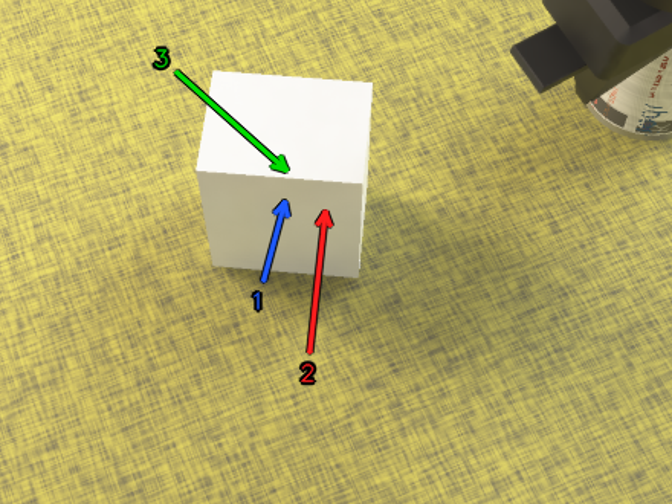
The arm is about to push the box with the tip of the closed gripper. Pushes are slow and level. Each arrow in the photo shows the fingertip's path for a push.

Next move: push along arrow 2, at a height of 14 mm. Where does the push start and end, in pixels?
From (309, 351) to (325, 212)

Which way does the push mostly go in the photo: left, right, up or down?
up

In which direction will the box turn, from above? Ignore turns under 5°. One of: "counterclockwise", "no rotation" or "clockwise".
counterclockwise
